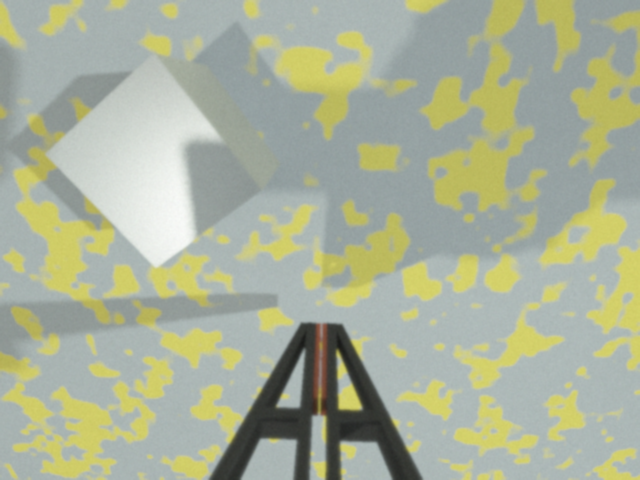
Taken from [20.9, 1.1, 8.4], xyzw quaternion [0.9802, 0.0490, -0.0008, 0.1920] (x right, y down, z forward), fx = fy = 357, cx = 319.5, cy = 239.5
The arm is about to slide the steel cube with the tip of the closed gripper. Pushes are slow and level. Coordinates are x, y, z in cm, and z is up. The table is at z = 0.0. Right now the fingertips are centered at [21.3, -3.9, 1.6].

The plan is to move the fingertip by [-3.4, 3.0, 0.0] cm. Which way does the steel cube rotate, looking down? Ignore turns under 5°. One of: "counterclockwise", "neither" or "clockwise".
clockwise

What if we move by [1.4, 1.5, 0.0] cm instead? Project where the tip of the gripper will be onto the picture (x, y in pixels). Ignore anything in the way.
[393, 280]

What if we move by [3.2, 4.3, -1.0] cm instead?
[487, 149]

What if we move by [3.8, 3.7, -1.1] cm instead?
[508, 179]

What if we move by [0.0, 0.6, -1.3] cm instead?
[324, 280]
